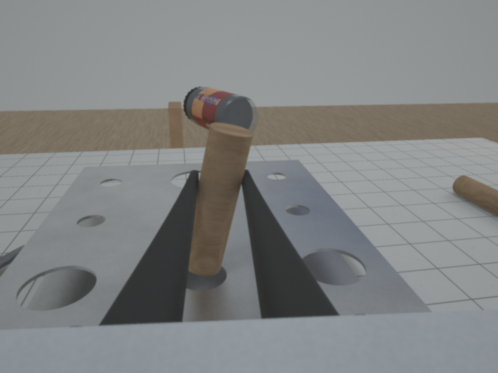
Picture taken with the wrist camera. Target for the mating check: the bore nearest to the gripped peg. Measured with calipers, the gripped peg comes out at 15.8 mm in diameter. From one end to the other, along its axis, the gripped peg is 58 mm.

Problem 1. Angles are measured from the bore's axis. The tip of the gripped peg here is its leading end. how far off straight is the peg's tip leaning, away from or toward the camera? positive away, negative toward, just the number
+2°

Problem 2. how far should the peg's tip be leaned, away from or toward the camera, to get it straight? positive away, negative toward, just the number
-2°

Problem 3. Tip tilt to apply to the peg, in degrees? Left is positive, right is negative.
-12°

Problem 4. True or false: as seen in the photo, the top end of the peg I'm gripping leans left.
False

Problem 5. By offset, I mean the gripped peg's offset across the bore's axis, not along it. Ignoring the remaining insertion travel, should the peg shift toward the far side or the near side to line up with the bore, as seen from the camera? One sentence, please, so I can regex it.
It should shift toward the near side.

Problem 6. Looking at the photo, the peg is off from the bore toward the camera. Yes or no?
No
